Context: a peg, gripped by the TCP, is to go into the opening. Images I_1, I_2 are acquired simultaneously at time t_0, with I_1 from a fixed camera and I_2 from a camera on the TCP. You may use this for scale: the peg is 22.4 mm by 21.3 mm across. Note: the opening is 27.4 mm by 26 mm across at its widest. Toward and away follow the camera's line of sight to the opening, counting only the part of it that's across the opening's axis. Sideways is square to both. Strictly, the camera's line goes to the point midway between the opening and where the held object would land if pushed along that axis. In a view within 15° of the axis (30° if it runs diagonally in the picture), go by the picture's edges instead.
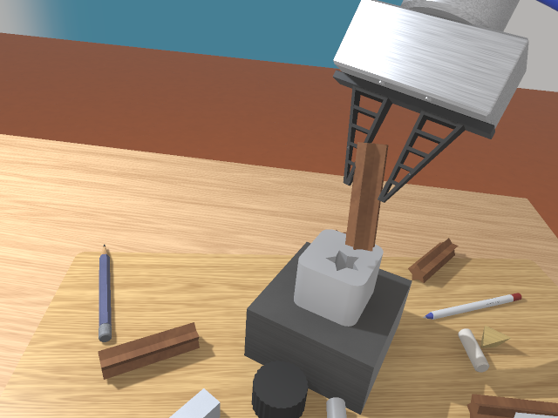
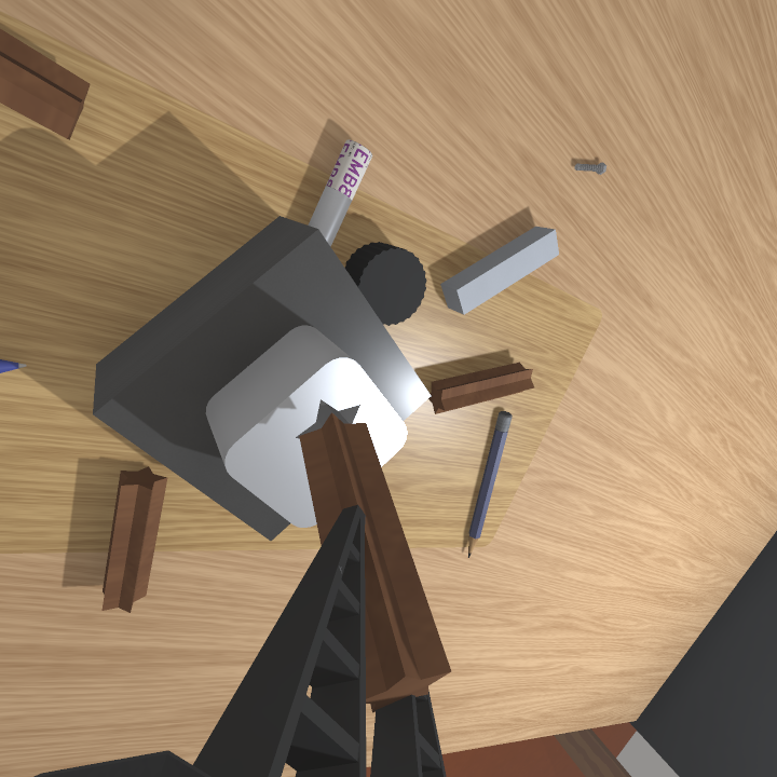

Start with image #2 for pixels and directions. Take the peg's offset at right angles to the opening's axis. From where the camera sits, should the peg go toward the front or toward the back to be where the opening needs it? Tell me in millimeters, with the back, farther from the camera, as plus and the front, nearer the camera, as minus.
+10.4 mm
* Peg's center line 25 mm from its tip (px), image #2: (350, 498)
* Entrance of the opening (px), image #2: (332, 429)
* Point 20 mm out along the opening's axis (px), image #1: (347, 240)
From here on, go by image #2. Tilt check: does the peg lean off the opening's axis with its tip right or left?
Right
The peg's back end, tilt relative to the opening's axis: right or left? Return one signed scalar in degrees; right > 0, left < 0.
-17.7
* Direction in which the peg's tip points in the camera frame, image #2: [-0.28, -0.67, 0.69]
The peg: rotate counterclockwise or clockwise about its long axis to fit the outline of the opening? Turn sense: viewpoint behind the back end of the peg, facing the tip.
Counterclockwise
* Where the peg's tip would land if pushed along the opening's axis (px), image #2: (315, 413)
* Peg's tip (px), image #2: (333, 436)
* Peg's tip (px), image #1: (360, 247)
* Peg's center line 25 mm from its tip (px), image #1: (364, 214)
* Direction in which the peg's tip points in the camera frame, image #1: [-0.09, 0.98, 0.18]
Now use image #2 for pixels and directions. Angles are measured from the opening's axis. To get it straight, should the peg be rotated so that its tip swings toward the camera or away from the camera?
Away from the camera
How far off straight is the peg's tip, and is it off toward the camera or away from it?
10.2°, toward the camera
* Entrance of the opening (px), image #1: (343, 261)
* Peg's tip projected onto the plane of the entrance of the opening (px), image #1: (356, 265)
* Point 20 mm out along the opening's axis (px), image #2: (353, 456)
